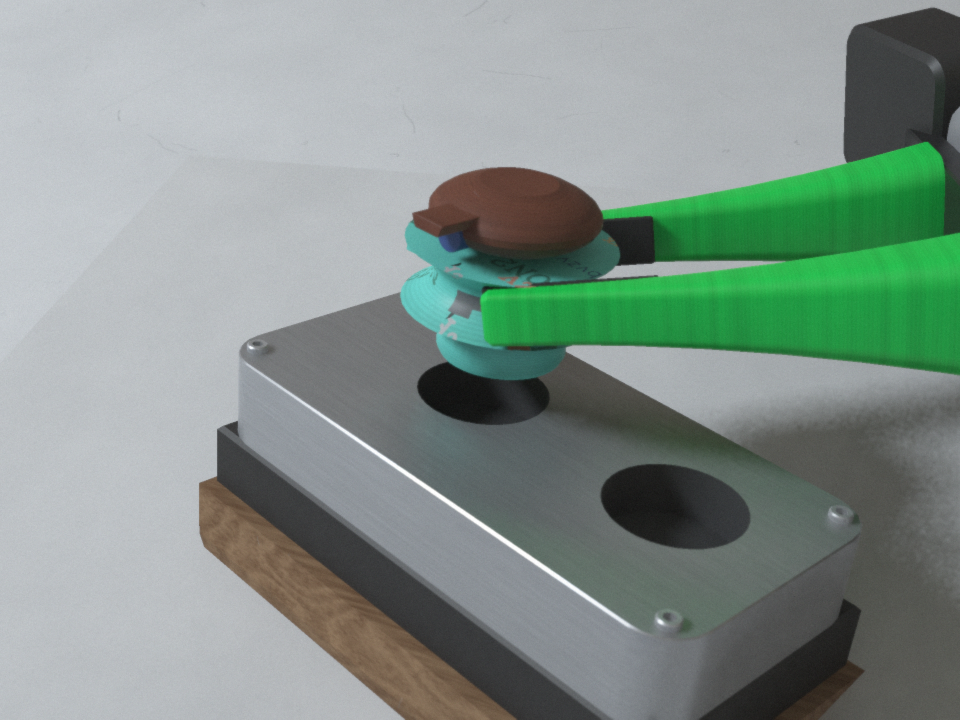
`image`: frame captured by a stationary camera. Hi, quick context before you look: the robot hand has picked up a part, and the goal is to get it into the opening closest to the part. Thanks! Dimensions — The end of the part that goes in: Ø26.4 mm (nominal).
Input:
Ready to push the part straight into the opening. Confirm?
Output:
No. Move the part 2.5 mm to the left and 4.7 mm toward the viewer. Then guide it straight in.
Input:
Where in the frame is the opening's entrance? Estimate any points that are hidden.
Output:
(483, 390)
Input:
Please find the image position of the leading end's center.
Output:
(500, 349)
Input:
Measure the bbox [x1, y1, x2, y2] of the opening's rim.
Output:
[417, 359, 549, 425]
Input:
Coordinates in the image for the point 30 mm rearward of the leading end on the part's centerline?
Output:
(515, 212)
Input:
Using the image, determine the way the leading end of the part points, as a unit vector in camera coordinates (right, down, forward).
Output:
[-0.09, 0.88, 0.47]
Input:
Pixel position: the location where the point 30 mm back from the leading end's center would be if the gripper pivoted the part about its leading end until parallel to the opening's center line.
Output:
(515, 212)
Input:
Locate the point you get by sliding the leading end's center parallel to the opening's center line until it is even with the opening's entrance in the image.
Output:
(496, 381)
